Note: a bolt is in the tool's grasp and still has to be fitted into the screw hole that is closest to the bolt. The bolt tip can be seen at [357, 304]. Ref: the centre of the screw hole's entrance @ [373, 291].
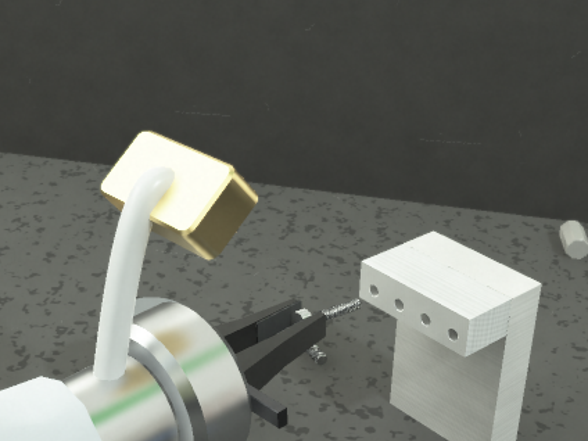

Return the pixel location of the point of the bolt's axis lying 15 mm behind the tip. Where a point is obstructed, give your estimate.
[335, 311]
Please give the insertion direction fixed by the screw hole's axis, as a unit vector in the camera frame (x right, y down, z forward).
[0.73, -0.32, 0.61]
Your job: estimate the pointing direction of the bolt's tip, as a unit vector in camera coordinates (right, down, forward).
[0.80, -0.28, 0.53]
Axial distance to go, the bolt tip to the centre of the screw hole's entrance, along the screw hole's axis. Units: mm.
11.3 mm
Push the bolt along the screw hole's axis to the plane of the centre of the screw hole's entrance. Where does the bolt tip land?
[372, 297]
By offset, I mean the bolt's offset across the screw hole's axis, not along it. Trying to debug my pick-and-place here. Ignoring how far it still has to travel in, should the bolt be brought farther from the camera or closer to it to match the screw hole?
Closer
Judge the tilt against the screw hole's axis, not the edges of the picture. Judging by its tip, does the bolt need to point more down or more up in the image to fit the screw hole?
up
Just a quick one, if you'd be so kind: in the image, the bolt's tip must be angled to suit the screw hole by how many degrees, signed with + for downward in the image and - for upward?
-4°
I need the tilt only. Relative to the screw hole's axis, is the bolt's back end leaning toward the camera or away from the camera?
Away
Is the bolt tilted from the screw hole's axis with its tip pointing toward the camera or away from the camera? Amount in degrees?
5° toward
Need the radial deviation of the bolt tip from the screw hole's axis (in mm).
4.2
